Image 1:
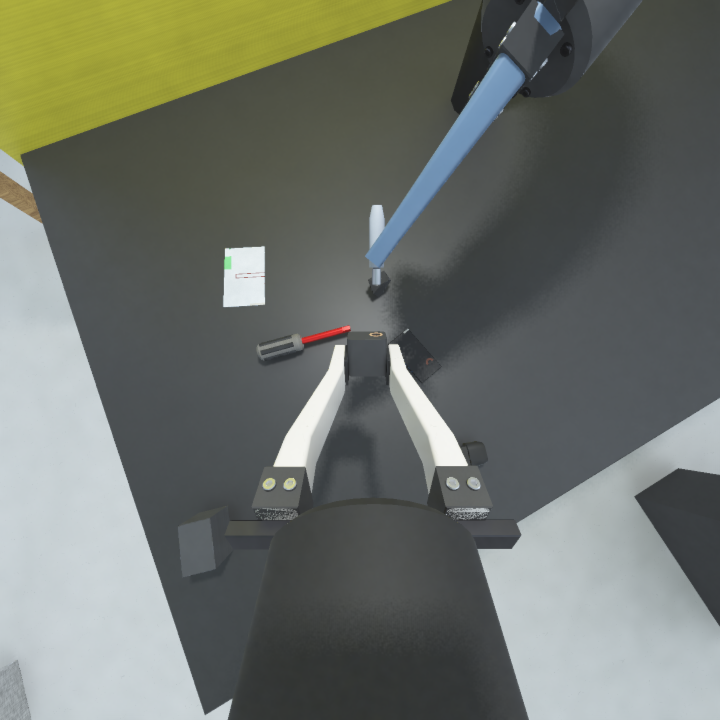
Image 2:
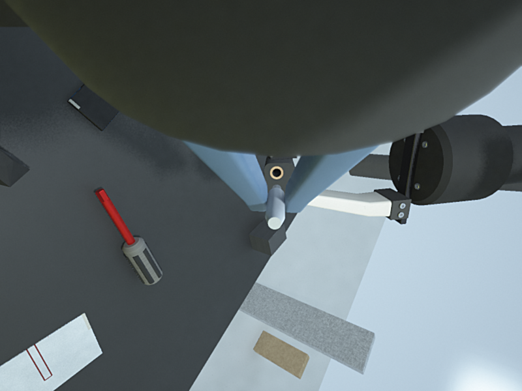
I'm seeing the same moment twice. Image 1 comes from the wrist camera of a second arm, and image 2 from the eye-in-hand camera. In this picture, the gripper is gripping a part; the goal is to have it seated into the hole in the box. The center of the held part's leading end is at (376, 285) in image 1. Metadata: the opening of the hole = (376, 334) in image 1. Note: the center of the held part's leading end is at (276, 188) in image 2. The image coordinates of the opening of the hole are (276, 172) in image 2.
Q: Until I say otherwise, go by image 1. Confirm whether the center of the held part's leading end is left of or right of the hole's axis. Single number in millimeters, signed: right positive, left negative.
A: 0
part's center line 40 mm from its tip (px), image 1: (376, 215)
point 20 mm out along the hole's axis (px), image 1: (376, 305)
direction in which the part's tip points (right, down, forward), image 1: [0.02, 0.93, 0.36]
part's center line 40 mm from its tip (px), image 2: (274, 218)
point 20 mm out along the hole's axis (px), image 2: (276, 181)
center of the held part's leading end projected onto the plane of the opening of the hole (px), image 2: (277, 172)
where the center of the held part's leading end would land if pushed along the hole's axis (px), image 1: (376, 334)
